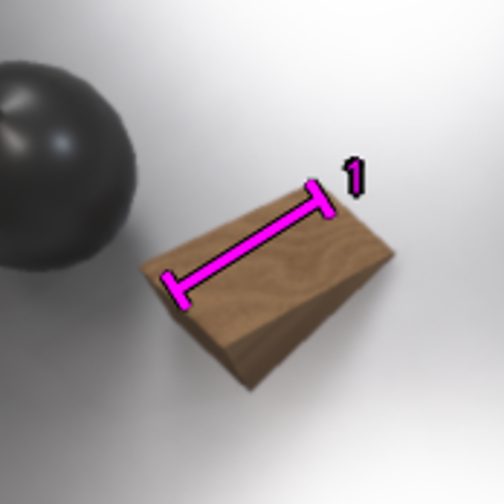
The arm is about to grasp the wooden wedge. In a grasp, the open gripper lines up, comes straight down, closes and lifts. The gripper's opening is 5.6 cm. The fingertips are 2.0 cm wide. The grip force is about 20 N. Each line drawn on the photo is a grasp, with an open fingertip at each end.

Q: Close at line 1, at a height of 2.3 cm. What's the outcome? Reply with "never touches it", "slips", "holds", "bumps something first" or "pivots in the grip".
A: bumps something first
